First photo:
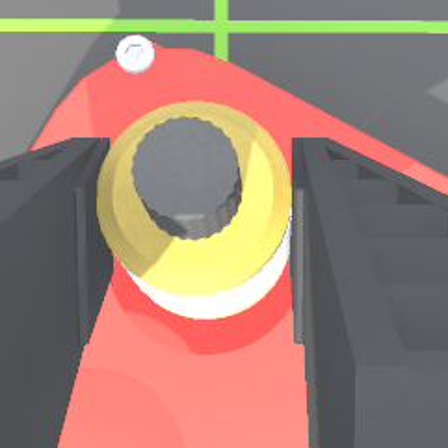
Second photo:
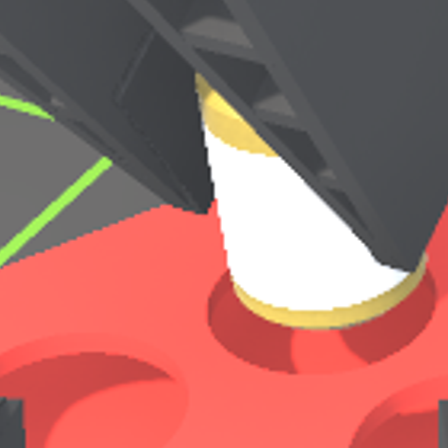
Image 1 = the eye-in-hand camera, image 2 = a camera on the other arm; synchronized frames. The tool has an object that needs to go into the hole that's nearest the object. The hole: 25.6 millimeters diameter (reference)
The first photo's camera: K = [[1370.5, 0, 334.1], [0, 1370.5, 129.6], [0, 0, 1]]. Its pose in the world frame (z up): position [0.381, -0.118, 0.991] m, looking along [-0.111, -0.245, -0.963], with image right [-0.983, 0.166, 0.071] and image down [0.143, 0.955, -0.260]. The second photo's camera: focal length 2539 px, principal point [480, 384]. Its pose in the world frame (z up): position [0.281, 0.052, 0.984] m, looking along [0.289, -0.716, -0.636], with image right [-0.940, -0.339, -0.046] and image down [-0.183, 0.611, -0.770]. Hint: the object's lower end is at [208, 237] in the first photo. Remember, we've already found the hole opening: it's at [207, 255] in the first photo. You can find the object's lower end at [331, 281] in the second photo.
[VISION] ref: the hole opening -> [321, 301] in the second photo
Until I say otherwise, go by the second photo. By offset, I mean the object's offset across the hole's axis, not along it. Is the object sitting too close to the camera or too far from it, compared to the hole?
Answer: Too far
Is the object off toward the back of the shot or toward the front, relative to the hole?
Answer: Toward the back
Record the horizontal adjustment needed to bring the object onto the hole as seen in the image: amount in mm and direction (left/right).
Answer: 1.4 mm left
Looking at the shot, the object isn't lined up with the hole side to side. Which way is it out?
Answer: Right
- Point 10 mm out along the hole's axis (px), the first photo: [205, 242]
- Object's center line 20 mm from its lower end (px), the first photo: [198, 209]
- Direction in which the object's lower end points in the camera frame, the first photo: [-0.03, 0.24, 0.97]
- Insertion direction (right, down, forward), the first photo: [-0.07, 0.26, 0.96]
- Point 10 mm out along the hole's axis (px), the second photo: [313, 228]
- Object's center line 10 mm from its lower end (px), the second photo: [320, 208]
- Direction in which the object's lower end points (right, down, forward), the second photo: [0.09, 0.77, 0.63]
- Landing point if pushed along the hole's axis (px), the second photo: [332, 291]
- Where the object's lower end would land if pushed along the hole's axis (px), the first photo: [208, 239]
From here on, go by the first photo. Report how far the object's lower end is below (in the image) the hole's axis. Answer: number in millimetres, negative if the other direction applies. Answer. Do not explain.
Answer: -2.1
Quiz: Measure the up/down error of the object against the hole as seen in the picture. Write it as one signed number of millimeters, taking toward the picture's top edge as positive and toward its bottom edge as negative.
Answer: +2.1 mm
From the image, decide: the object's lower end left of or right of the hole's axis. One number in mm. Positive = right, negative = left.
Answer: 0.1
